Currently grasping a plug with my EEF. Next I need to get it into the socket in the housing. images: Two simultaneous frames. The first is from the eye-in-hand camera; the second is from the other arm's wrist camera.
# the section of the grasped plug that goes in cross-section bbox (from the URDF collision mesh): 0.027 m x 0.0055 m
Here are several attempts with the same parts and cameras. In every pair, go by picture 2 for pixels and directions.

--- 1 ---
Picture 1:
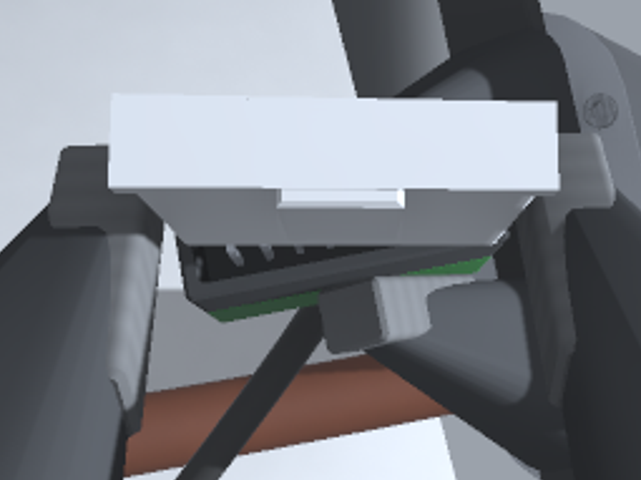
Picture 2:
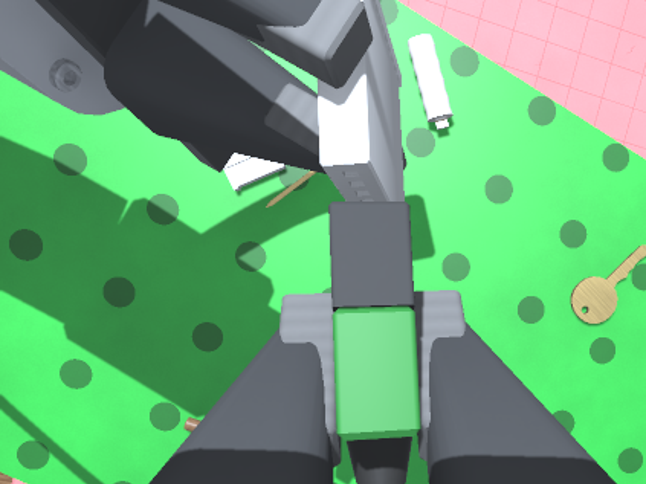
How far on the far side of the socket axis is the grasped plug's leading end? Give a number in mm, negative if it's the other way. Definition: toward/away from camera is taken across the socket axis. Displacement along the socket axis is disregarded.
0.0
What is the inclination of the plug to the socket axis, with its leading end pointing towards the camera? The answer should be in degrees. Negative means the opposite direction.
0.0
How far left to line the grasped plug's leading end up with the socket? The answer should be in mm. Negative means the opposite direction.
0.1
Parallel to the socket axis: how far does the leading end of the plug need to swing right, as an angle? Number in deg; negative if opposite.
0.0
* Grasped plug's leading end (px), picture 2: (369,205)

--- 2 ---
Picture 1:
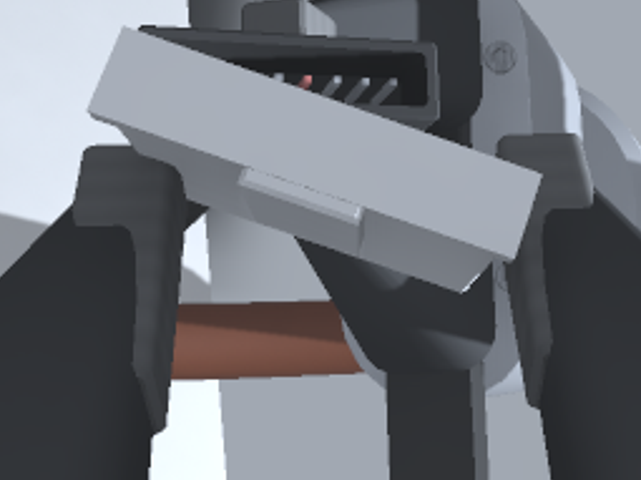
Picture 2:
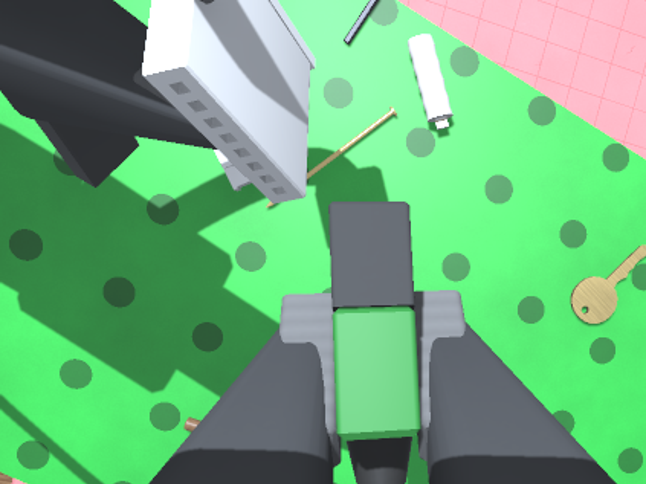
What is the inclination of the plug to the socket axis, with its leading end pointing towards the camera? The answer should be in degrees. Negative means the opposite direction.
12.1
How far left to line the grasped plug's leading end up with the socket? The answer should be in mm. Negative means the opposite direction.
-16.2
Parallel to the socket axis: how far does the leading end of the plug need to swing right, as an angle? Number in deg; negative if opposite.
3.2
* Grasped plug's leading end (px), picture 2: (235,145)
